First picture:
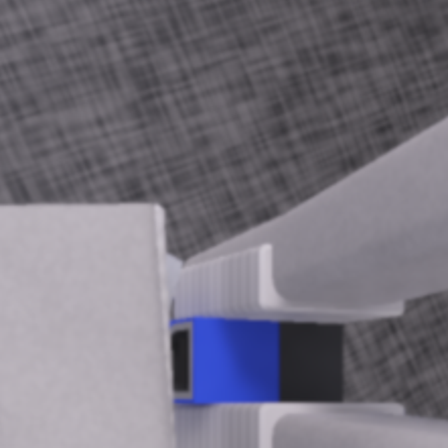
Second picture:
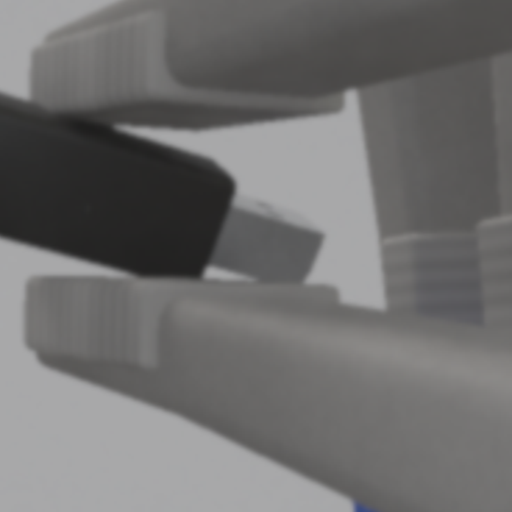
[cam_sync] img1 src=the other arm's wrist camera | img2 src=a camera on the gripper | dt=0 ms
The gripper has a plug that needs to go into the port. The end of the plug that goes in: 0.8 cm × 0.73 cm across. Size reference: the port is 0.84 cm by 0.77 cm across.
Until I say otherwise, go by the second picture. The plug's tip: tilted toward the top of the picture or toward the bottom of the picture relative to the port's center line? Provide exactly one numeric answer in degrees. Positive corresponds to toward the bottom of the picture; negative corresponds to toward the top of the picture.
+14
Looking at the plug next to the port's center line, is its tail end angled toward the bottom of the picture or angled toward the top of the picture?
Up
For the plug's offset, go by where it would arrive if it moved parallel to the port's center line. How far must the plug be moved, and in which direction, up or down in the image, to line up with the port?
16 mm down
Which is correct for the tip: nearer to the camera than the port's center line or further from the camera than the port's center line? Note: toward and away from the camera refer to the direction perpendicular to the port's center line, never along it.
Further
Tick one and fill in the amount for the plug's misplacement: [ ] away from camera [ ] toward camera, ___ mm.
Away from camera, 9 mm
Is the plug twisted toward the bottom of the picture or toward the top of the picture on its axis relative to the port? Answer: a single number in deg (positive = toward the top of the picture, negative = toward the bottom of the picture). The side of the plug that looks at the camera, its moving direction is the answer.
-24
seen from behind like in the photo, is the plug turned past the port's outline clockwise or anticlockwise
clockwise
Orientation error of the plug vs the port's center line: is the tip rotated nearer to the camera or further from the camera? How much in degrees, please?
1 degree nearer
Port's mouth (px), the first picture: [177, 361]
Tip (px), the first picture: [157, 284]
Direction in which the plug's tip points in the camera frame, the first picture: [0.72, 0.00, 0.69]
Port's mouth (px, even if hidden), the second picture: [430, 403]
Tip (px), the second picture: [302, 253]
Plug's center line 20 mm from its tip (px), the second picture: [138, 205]
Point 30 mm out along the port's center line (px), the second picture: [172, 411]
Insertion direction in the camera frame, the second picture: [0.93, 0.01, 0.37]
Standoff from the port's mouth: 11 mm
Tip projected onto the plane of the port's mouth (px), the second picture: [384, 254]
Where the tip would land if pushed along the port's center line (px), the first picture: [235, 289]
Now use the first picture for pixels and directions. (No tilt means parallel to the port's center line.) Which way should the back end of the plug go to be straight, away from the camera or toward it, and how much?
Away from the camera, 14 degrees.
